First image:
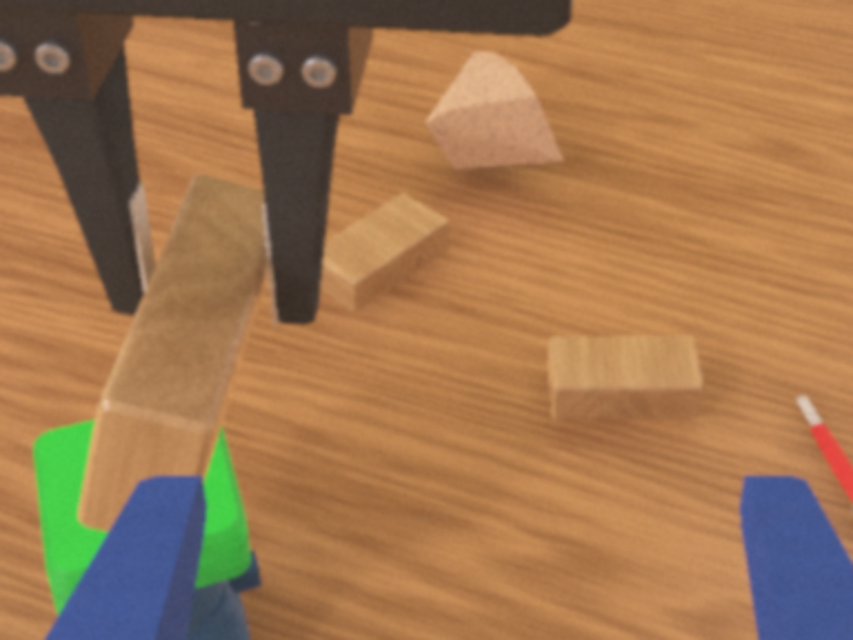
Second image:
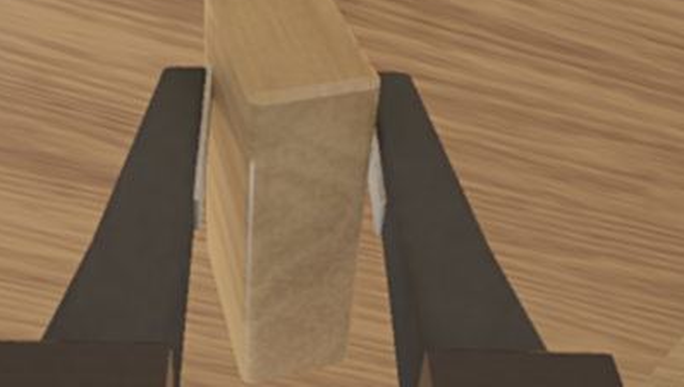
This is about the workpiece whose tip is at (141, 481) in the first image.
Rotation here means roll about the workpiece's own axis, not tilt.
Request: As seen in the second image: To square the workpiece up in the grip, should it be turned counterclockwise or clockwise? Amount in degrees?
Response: Clockwise, 15°
